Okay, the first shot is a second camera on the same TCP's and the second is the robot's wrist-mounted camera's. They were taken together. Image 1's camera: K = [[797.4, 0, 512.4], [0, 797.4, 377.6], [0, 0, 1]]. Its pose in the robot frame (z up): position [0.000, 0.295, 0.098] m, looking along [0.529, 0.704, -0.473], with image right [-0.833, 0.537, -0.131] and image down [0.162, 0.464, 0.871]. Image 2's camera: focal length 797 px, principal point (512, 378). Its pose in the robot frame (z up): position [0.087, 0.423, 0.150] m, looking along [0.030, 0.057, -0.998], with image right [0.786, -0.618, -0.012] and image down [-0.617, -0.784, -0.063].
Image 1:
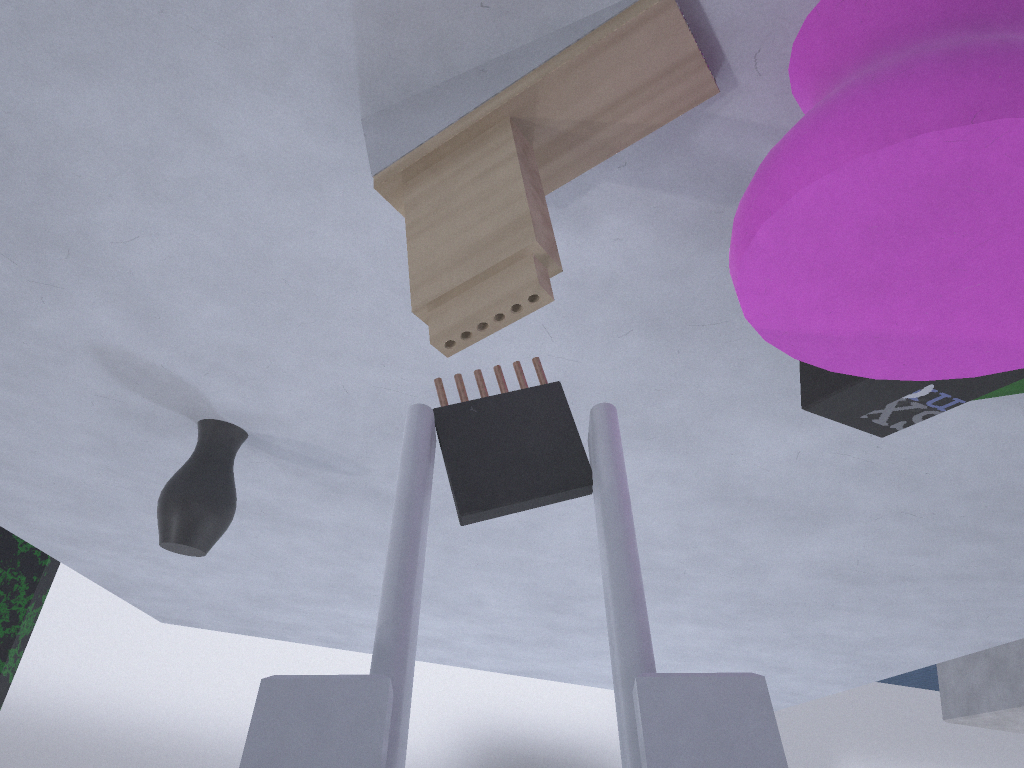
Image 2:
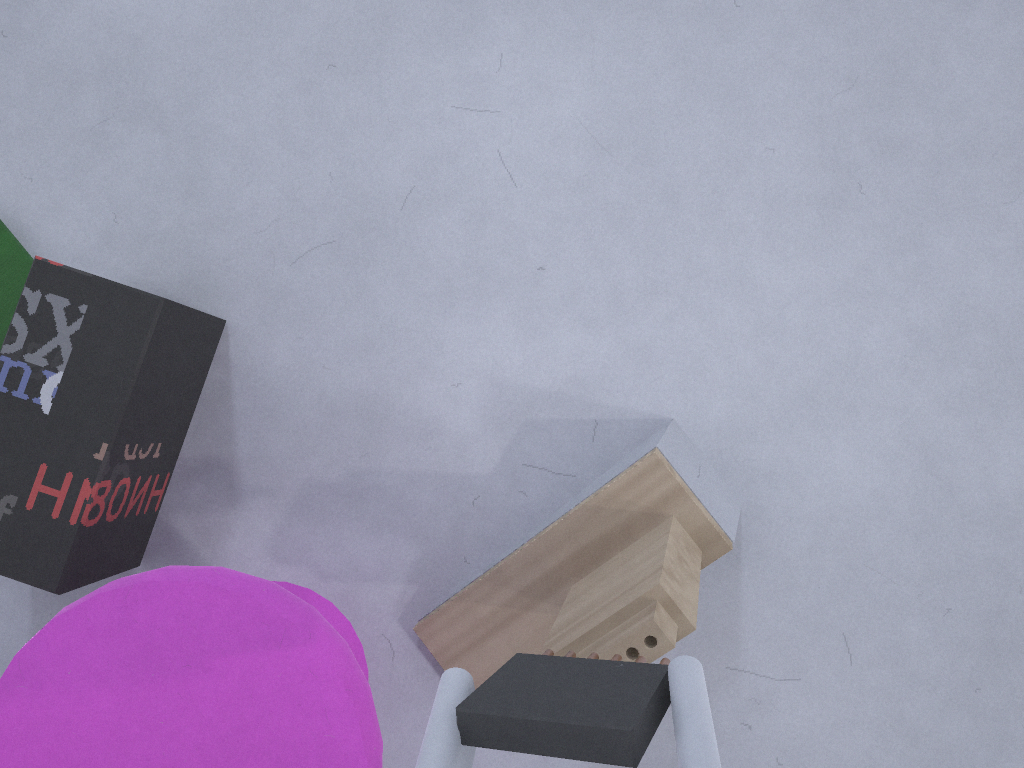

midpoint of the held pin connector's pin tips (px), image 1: (487, 369)
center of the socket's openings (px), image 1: (491, 322)
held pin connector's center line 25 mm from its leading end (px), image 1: (526, 498)
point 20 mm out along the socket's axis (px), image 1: (505, 415)
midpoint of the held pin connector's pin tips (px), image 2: (606, 657)
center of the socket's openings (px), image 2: (605, 671)
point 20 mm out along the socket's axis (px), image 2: (583, 746)
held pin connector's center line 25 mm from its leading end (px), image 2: (544, 733)
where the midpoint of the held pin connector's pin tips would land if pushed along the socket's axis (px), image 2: (611, 639)
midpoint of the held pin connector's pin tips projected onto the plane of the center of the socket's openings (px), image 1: (483, 343)

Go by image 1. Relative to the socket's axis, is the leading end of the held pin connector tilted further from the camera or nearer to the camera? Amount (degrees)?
nearer, 7°

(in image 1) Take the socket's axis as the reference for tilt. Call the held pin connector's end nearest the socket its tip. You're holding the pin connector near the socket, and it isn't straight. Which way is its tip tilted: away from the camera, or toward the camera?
toward

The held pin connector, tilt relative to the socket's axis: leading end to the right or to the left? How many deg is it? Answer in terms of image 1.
left, 7°

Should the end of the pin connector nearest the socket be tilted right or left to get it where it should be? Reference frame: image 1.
right

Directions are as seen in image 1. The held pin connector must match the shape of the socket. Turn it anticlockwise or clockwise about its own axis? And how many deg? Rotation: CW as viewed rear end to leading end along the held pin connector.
anticlockwise, 33°

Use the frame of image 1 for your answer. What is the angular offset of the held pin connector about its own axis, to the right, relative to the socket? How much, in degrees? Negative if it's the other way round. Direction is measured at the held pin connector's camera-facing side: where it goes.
33

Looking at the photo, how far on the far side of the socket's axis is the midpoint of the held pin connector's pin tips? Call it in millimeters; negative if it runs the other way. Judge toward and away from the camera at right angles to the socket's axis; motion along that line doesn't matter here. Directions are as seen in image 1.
5

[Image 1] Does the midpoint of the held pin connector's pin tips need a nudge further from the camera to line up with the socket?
no
